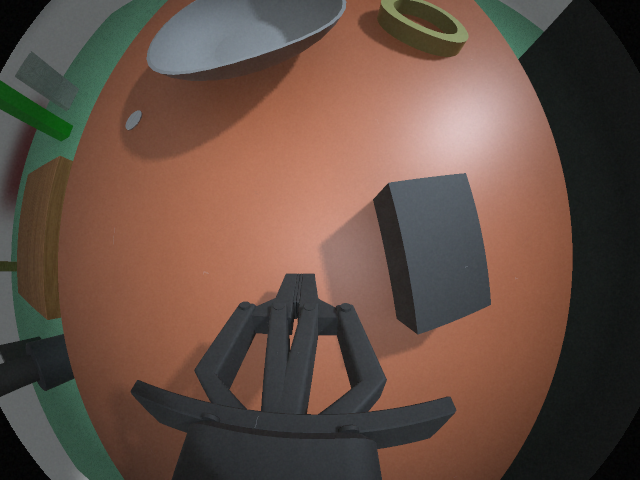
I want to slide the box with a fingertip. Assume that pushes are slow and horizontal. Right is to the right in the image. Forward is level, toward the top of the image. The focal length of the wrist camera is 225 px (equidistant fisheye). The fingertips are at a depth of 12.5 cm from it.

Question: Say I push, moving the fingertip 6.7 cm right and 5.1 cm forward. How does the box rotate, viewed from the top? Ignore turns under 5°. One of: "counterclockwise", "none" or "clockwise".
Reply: clockwise

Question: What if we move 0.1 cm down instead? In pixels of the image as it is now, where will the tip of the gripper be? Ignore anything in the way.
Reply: [300, 281]

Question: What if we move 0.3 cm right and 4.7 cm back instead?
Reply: [306, 357]

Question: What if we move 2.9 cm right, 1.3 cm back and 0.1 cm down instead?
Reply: [351, 303]

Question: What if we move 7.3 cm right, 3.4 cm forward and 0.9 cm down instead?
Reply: [414, 224]
